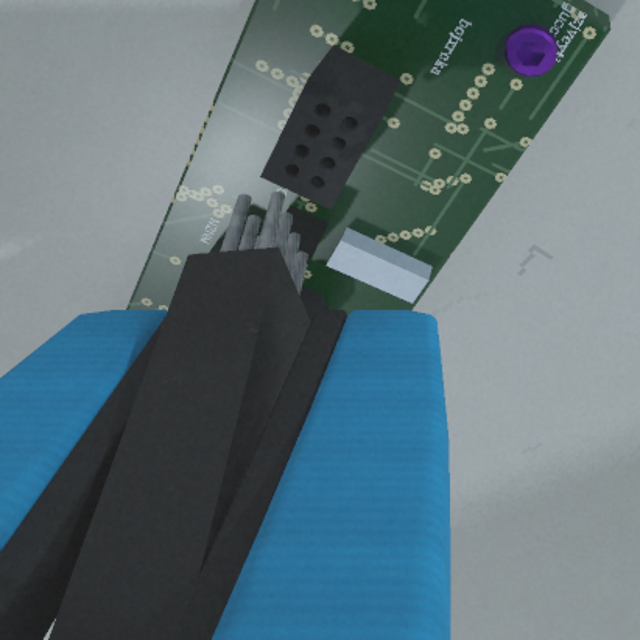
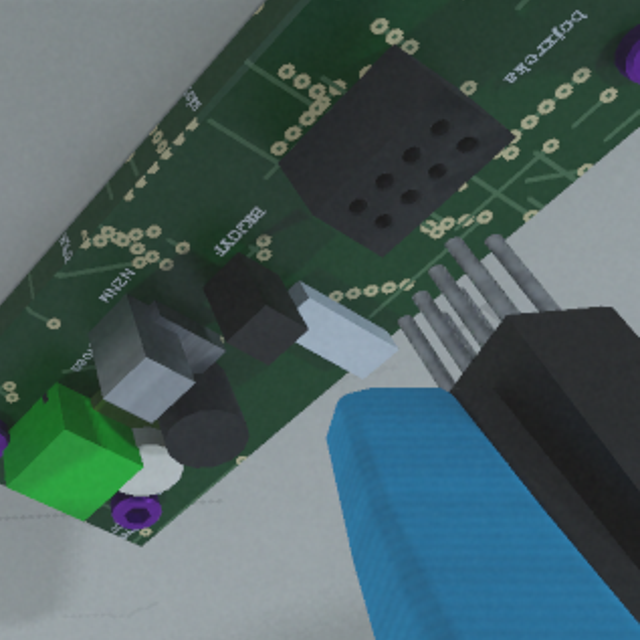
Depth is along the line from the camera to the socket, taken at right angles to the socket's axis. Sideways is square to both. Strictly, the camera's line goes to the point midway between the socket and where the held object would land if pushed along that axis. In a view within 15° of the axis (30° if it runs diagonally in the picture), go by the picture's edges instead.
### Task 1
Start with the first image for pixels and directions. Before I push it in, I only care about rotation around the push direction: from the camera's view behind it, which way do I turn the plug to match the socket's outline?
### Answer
Clockwise
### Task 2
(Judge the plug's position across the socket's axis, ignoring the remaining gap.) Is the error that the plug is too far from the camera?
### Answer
Yes
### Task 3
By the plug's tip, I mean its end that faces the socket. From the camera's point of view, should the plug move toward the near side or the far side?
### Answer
Toward the near side.
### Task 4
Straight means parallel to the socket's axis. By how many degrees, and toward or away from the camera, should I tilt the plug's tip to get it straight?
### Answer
6 degrees, away from the camera.
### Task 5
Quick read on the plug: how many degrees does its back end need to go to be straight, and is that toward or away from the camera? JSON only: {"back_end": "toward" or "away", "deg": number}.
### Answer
{"back_end": "toward", "deg": 6}
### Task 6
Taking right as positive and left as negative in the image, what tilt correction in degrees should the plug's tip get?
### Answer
13°
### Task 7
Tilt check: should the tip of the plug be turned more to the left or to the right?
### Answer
right
